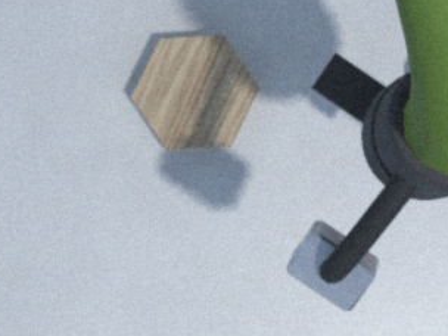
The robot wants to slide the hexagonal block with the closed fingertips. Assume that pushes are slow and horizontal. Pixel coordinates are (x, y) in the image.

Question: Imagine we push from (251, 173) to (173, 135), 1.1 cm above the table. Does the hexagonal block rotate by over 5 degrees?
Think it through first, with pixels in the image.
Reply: In the image, it goes mostly left.
The center of mass is at (195, 93).
The push's line passes below the center of mass.
Pushing left, below the center of mass, turns it clockwise.
Answer: Yes.
